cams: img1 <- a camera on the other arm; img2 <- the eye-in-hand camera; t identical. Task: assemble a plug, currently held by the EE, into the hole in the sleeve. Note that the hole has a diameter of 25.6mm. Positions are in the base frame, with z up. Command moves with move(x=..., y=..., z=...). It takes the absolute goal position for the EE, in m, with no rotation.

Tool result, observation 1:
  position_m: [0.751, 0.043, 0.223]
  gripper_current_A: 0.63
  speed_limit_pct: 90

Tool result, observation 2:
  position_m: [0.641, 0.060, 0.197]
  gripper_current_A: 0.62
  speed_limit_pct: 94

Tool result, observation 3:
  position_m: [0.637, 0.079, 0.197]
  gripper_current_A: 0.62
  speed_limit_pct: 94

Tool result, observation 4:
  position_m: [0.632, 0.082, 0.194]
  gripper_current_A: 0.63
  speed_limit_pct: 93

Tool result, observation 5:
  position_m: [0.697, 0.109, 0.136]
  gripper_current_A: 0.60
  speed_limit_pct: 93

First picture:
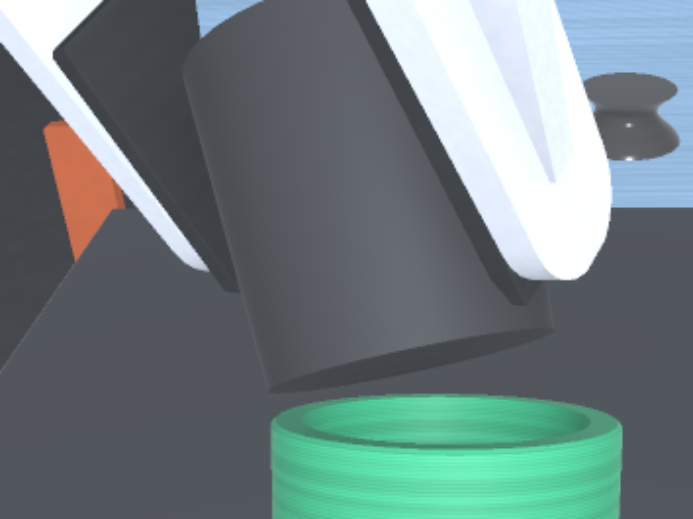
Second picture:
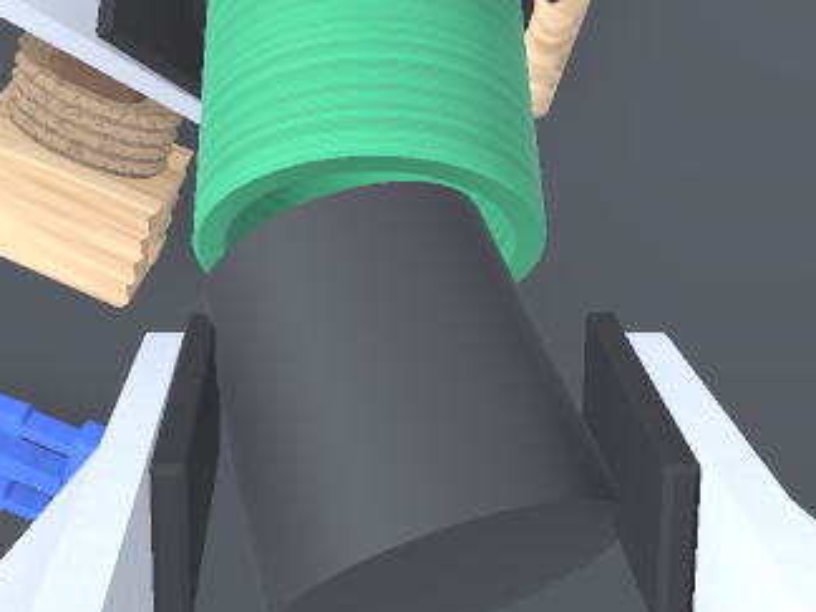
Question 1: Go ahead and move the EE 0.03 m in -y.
move(x=0.697, y=0.079, z=0.136)
